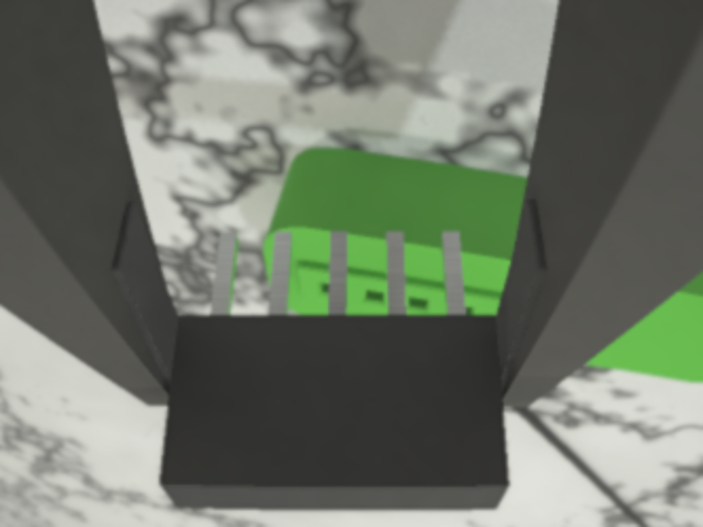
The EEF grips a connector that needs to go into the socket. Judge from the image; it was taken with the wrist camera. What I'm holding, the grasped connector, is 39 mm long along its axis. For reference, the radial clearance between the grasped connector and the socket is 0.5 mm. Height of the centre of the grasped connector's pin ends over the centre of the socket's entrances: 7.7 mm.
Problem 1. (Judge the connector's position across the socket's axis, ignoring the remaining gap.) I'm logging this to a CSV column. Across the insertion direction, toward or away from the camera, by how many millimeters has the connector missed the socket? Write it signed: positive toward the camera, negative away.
25.7

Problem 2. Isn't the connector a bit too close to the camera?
Yes

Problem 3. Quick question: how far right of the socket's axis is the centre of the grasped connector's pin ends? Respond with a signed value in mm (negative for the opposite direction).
-14.5

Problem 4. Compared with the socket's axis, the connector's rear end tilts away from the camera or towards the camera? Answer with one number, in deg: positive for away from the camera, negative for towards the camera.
-2

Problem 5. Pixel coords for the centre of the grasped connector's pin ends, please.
[339, 236]

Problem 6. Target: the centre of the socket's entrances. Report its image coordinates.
[417, 304]

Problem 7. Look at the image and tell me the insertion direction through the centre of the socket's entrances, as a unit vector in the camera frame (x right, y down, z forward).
[0.19, -0.87, 0.46]

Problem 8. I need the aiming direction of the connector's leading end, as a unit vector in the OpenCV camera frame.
[0.00, -0.88, 0.48]

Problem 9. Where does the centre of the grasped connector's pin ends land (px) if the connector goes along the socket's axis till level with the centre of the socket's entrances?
[350, 196]

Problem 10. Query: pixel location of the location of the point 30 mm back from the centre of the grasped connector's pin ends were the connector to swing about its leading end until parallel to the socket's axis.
[289, 425]
